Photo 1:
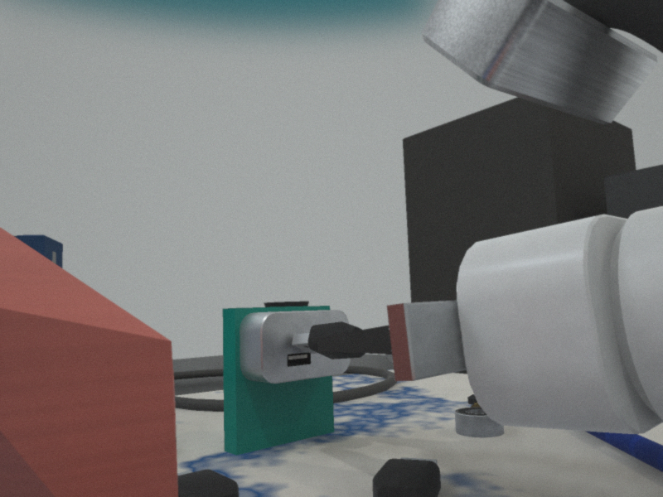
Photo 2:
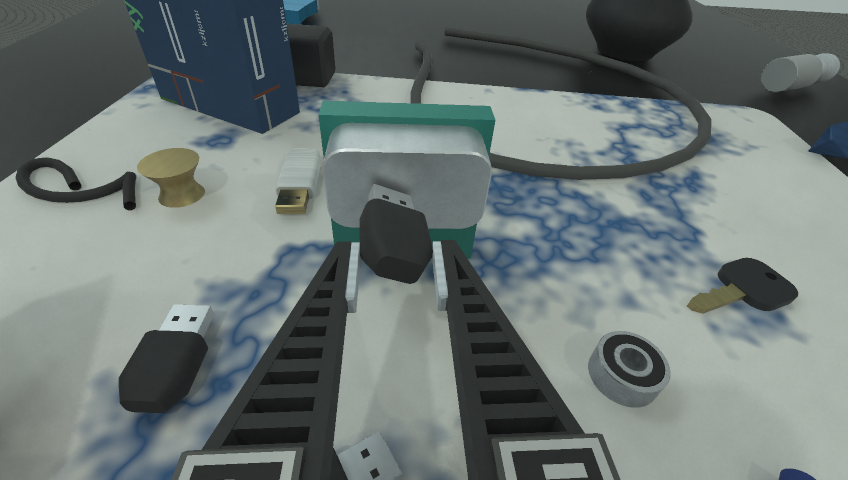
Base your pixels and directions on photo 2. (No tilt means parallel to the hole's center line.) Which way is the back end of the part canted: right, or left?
It's canted right.
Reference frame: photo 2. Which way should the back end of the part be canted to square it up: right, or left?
It should be canted left.
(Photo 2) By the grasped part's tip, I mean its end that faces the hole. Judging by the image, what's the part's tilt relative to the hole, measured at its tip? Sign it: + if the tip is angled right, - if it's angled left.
-4°
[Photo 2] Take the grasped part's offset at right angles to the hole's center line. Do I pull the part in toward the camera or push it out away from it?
Push it out away from the camera, 6.2 mm.
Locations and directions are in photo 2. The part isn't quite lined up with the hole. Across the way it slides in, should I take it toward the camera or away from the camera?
away
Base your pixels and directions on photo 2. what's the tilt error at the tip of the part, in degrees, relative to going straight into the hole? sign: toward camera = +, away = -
-5°
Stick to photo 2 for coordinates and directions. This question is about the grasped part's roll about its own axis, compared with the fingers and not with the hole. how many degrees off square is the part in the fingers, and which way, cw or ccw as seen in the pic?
23° cw
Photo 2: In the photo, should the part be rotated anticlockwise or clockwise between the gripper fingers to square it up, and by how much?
It should be rotated 23° anticlockwise between the fingers.
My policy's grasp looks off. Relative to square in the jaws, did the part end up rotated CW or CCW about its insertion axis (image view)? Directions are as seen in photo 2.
CW
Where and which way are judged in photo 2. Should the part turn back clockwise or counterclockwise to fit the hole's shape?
counterclockwise
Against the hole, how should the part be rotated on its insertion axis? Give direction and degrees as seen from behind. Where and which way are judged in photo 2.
Anticlockwise 22°
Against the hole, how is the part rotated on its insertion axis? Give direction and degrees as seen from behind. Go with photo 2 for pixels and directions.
Clockwise 22°
